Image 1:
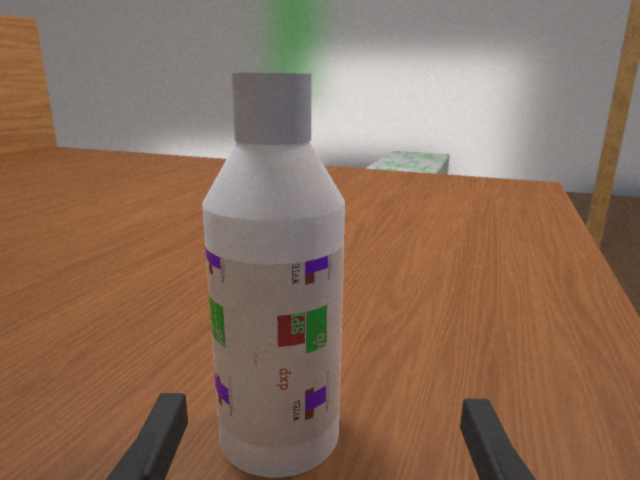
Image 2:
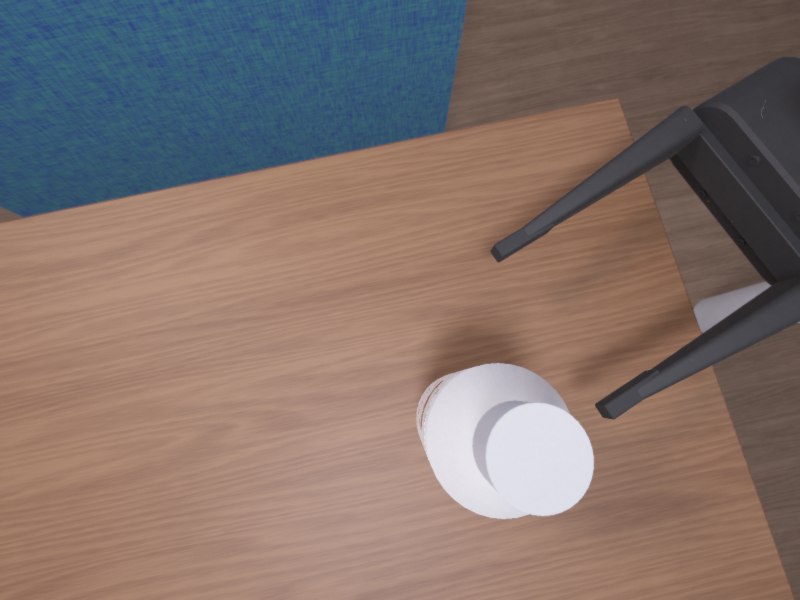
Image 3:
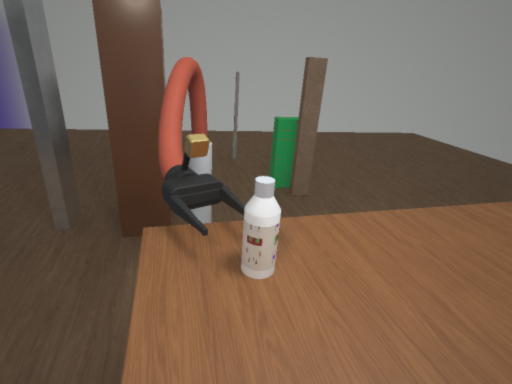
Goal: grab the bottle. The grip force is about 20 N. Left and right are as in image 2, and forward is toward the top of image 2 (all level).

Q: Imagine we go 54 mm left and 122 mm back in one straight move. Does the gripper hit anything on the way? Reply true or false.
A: true
